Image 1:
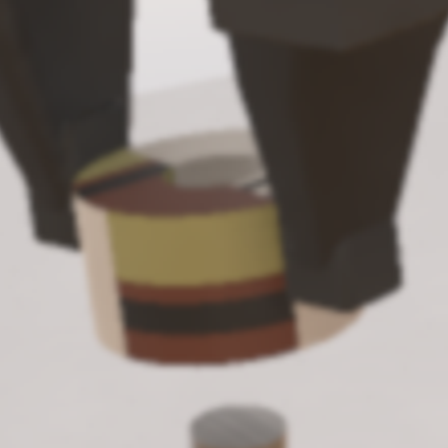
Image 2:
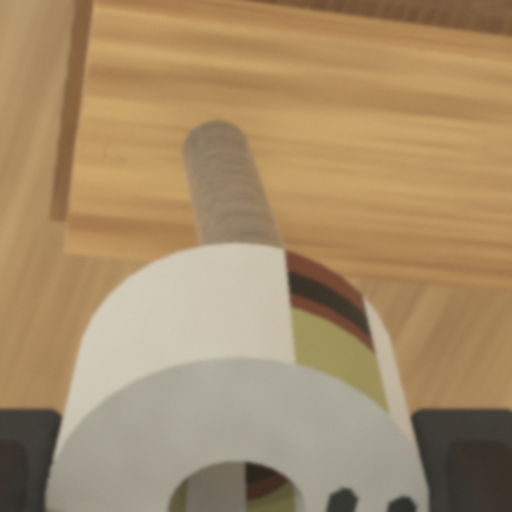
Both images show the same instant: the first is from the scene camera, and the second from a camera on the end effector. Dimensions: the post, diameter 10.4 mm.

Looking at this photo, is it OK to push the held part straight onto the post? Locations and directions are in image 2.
No. Swing the held part's rear end 7° right, pivoting on its leading end. Move the held part 0.4 cm right and 0.6 cm to the far side. Then push it straight on.
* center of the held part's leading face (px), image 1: (233, 315)
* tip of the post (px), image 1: (238, 426)
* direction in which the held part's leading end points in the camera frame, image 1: [0.07, 0.94, 0.34]
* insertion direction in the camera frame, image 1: [-0.04, 0.91, 0.41]
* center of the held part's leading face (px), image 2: (235, 381)
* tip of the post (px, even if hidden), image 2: (270, 355)
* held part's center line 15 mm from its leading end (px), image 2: (236, 502)
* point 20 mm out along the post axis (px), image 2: (308, 495)
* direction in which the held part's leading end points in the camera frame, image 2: [0.00, -0.36, 0.93]
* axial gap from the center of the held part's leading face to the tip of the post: 1.0 cm
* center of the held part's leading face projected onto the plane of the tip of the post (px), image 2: (223, 320)
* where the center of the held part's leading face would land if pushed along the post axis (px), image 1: (235, 397)
